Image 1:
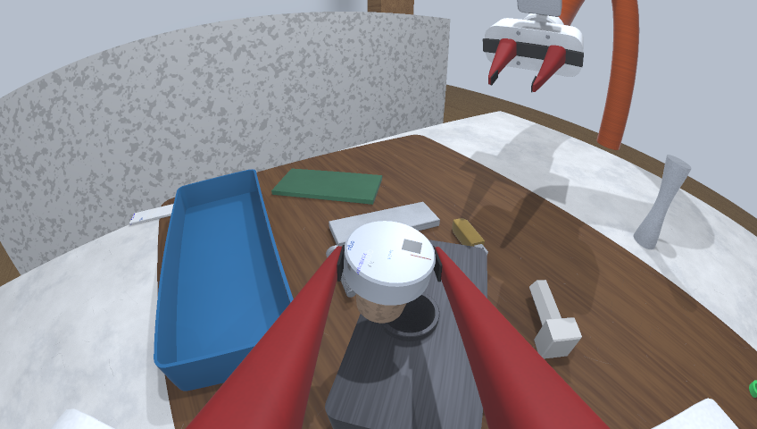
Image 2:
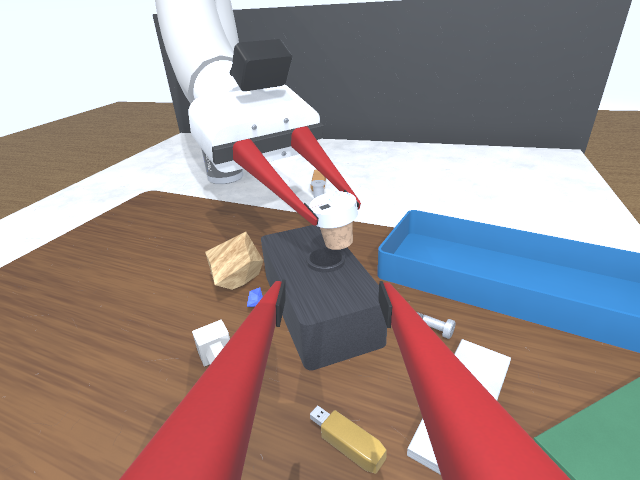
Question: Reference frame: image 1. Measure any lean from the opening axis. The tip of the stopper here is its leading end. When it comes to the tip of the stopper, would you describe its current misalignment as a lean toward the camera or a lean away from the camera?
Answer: Away
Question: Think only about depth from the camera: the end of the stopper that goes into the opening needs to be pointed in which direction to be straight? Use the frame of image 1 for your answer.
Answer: Toward the camera
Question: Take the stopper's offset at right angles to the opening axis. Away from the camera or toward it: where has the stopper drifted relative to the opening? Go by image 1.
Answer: Toward it
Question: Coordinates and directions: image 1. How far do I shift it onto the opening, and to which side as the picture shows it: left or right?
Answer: 15.4 mm to the right
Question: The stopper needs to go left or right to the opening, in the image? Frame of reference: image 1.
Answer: Right
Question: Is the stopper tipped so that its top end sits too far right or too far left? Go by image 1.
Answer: right
